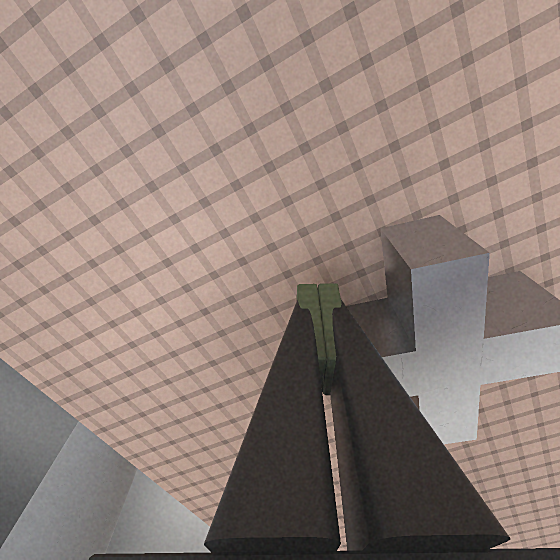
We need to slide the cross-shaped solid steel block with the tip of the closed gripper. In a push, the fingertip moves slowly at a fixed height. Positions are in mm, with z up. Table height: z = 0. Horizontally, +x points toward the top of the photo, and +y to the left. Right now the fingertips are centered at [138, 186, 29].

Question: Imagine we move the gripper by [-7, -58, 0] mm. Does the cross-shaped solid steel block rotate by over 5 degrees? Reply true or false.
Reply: true

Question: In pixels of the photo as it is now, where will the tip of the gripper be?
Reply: [489, 322]

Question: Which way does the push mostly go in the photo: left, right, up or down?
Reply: right

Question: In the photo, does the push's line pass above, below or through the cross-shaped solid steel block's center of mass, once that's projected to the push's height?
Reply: Above it
